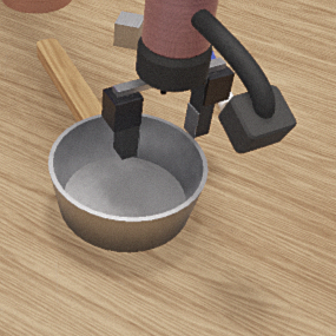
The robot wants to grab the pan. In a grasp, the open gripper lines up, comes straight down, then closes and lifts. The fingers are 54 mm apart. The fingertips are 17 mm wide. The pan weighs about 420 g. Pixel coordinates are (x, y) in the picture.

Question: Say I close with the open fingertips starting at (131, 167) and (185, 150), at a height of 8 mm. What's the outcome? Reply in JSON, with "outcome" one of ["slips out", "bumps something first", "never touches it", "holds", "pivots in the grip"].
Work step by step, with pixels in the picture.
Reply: Way in: clear.
The fingers overlap it by 38 mm from their tips.
Width at the pads: 19 mm
Once gripped, the pads press on it about 25° from head-on.
Weight: about 420 g
Center of mass: (119, 177), 53 mm horizontally from the middle of where it's gripped
That's more twist than the pads can resist.
Answer: {"outcome": "pivots in the grip"}
